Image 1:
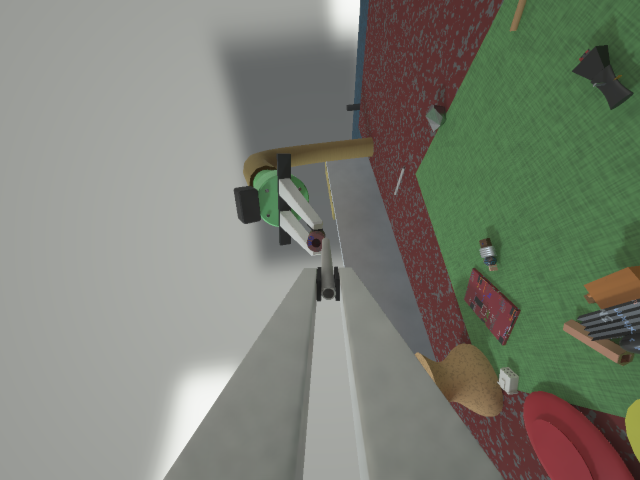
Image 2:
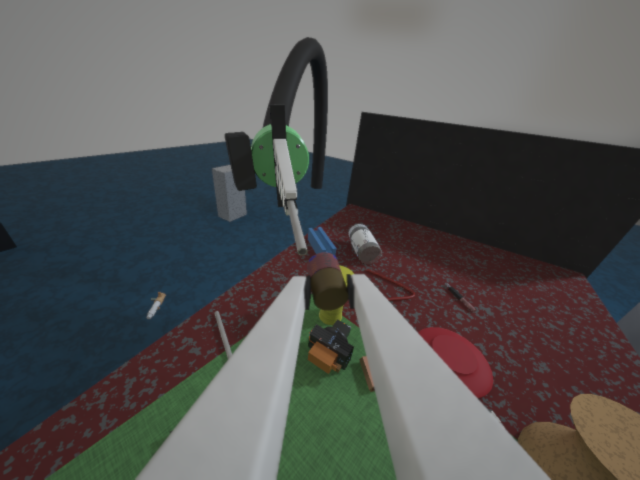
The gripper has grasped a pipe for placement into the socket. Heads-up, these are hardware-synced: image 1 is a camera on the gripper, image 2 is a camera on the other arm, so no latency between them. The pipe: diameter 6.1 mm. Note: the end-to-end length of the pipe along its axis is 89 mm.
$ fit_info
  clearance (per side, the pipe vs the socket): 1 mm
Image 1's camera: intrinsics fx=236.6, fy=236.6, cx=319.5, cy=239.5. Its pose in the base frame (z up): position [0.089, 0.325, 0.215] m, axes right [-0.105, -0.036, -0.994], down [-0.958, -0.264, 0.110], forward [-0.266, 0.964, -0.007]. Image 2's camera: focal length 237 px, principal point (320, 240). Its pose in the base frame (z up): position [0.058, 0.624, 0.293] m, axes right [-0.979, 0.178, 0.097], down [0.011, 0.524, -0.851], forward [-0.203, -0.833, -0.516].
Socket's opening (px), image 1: (316, 243)
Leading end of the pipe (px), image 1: (325, 241)
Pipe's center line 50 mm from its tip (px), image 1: (326, 262)
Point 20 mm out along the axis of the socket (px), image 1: (315, 250)
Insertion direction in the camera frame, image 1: [0.02, -0.27, 0.96]
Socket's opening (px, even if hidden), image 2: (322, 264)
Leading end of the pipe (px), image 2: (302, 251)
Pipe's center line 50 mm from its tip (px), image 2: (293, 214)
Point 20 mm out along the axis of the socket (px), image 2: (316, 242)
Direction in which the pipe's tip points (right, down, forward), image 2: [0.21, 0.56, -0.80]
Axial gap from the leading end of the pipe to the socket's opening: 23.4 mm
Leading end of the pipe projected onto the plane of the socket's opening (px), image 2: (307, 277)
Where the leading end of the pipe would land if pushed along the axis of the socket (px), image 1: (325, 234)
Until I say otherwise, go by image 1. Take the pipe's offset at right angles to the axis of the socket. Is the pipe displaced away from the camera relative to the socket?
No
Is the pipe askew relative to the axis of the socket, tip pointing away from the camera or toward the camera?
Away
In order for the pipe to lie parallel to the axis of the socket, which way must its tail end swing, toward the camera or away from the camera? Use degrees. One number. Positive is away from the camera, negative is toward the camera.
2
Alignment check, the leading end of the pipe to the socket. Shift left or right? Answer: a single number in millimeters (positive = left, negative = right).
7.8
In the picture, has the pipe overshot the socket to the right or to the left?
It has overshot to the right.
